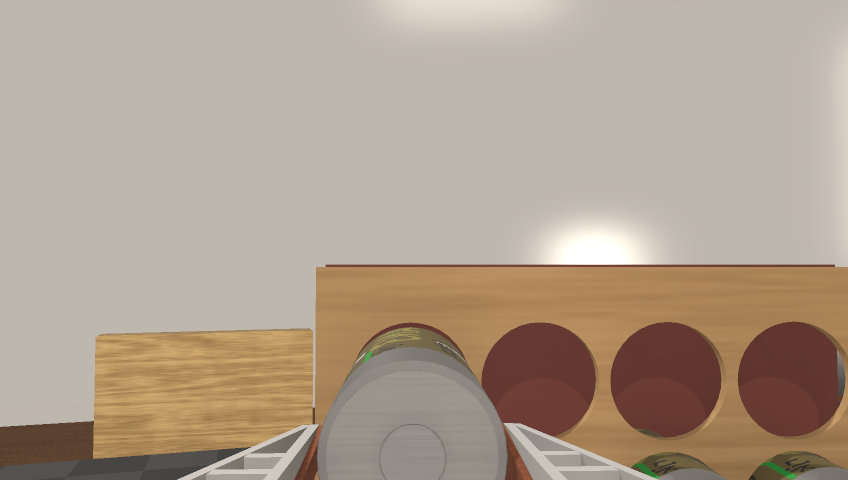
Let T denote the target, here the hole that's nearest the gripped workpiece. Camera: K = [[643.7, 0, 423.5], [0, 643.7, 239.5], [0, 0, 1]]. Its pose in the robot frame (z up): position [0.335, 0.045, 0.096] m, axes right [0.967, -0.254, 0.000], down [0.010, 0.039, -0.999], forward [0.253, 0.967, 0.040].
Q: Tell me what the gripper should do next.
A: It's lined up and straight, so slide it straight in.

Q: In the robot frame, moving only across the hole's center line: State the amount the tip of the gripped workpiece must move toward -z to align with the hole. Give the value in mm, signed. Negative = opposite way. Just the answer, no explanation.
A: -0.1

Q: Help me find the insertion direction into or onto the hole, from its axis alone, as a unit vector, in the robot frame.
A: [0.23, 0.97, 0.00]
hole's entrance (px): [410, 382]
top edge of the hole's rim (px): [410, 322]
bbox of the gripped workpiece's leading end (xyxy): [348, 327, 471, 451]
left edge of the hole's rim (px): [351, 382]
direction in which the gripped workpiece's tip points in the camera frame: [-0.03, 0.04, 1.00]

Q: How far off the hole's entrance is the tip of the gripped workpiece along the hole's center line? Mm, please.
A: Unclear when looking along the axis: about 0 to 13 mm. A side view would settle it.
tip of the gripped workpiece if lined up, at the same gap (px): [411, 388]
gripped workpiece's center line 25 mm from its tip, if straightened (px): [411, 410]
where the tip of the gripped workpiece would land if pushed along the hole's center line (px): [409, 382]
